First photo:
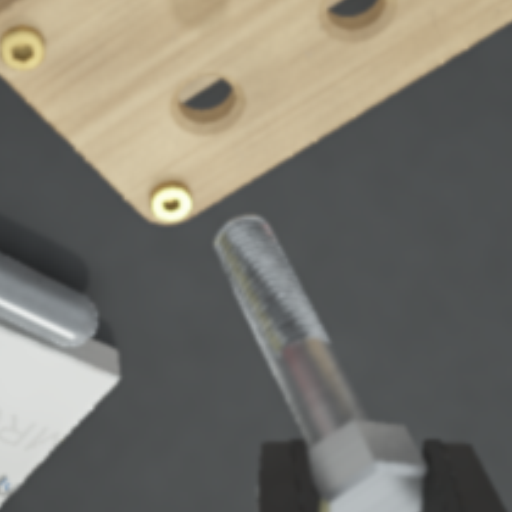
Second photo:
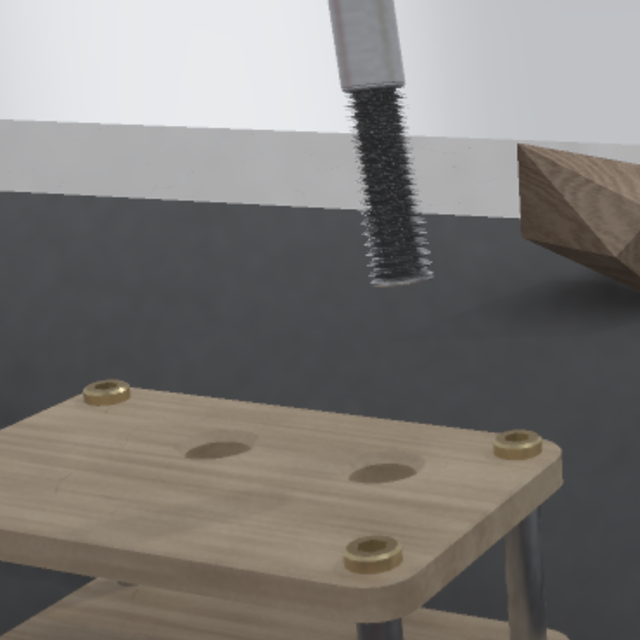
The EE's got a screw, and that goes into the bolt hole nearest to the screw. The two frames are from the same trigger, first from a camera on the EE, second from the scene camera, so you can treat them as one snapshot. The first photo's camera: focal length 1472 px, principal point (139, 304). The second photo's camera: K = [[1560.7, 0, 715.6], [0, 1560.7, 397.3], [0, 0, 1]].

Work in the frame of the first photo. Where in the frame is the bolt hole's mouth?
(207, 105)
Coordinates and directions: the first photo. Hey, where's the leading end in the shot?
(241, 237)
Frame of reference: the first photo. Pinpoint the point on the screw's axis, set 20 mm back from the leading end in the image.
(292, 338)
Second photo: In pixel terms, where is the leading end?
(402, 282)
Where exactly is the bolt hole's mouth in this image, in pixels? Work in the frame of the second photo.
(381, 466)
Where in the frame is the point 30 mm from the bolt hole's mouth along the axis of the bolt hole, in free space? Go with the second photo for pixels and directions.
(361, 234)
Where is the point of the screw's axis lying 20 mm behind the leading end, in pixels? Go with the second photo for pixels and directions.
(378, 119)
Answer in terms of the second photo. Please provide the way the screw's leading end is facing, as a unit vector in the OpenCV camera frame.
[0.11, 0.98, 0.18]
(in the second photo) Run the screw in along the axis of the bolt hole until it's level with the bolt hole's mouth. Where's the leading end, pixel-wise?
(416, 452)
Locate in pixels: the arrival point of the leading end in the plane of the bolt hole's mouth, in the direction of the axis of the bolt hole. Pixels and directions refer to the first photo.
(220, 135)
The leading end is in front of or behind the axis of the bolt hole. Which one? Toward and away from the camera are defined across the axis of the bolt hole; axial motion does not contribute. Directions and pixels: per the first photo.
behind
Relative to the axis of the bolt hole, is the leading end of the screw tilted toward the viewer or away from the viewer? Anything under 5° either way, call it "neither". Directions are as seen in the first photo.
neither
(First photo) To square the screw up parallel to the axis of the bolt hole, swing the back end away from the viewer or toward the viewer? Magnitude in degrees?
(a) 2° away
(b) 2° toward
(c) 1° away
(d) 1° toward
b
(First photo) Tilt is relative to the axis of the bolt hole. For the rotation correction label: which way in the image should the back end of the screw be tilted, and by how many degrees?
Left, 10°
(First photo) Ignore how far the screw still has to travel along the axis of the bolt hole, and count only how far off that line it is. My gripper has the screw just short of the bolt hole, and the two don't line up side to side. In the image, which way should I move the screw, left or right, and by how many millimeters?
Left, 1 mm
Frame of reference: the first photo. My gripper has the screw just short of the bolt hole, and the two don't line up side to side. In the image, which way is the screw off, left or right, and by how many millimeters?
Right, 1 mm
